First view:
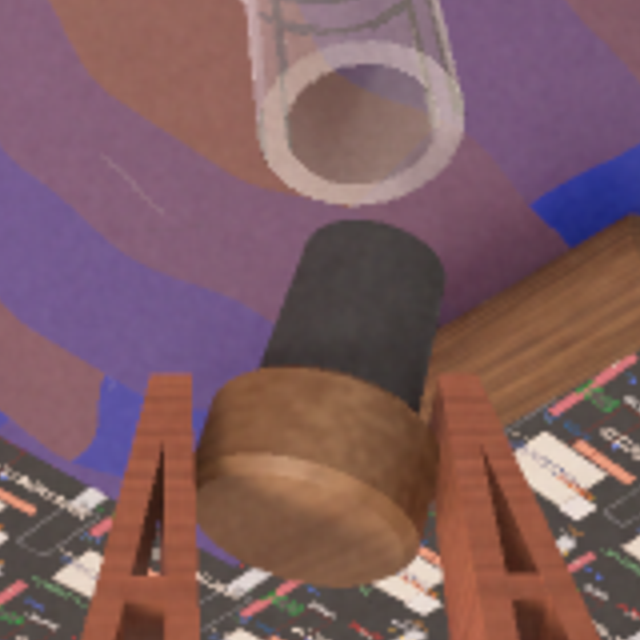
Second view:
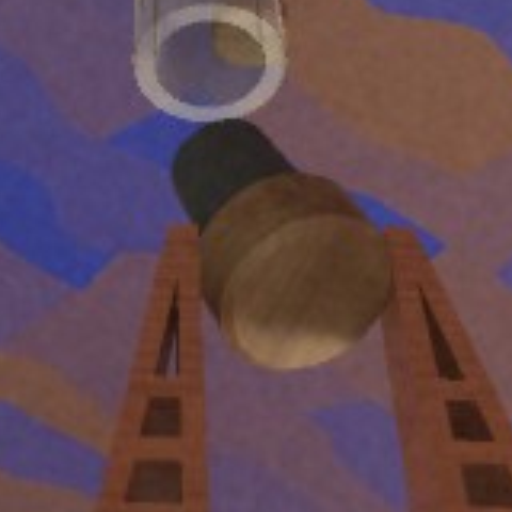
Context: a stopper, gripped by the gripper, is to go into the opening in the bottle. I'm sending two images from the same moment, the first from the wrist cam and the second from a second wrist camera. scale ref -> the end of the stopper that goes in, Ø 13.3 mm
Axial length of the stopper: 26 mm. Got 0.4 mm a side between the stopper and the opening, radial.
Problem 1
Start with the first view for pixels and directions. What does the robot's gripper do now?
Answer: Tilt the stopper's back end 19° right and 8° towards the camera, pivoting on its tip. Move the stopper 0.0008 m right. Then slide it straight in.
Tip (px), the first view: [374, 266]
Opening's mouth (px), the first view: [361, 126]
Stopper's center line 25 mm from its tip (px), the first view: [299, 522]
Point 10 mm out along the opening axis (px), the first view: [373, 197]
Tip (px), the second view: [221, 165]
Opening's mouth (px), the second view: [209, 65]
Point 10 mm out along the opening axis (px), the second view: [212, 118]
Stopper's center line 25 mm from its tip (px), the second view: [309, 295]
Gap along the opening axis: 0.0185 m
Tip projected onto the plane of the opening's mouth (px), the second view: [215, 63]
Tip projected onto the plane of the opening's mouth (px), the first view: [353, 129]
